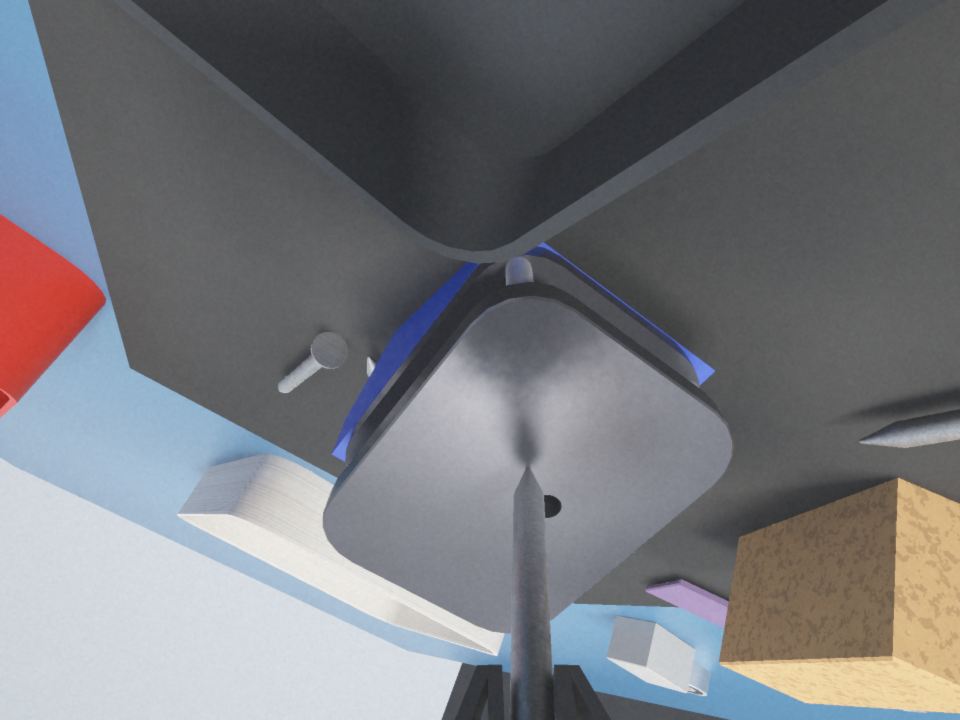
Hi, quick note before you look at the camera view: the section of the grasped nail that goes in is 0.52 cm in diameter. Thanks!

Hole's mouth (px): (546, 506)
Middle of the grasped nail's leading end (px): (528, 468)
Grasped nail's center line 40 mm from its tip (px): (531, 670)
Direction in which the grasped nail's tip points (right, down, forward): [0.06, -0.47, 0.88]
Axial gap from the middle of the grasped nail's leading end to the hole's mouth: 0.4 mm
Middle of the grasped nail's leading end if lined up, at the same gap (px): (546, 508)
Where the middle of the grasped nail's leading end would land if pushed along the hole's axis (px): (528, 466)
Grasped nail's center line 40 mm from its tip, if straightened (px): (543, 671)

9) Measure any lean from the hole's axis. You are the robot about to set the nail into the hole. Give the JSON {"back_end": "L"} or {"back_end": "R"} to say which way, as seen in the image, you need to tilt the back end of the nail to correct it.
{"back_end": "R"}

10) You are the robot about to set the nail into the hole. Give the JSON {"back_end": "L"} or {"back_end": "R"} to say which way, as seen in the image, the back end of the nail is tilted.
{"back_end": "L"}

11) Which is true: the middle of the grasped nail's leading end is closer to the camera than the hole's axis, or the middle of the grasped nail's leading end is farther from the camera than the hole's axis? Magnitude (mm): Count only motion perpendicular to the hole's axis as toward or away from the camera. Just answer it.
Closer, 9.9 mm

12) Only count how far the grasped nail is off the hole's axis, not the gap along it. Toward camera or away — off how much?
9.9 mm toward the camera.

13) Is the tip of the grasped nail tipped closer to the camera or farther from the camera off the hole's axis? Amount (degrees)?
0 degrees

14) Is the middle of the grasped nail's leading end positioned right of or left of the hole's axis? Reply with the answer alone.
Left
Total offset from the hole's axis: 10.3 mm
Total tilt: 2 degrees
